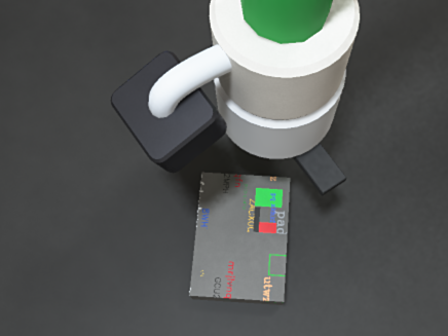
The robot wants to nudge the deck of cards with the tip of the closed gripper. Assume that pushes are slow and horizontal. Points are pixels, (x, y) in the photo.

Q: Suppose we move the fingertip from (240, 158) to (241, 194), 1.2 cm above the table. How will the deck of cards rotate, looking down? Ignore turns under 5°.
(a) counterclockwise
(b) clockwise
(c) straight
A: c
